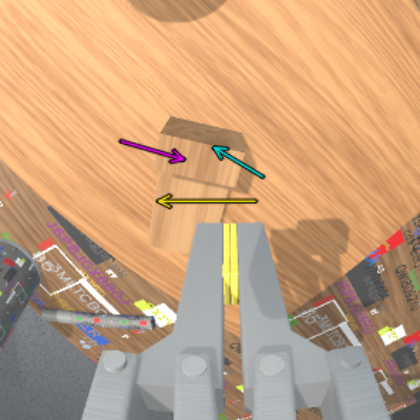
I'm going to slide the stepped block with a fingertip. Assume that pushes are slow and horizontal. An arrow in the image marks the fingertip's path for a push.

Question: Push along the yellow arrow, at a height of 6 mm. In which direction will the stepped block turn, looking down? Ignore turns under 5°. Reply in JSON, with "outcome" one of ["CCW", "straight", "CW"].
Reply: {"outcome": "CW"}
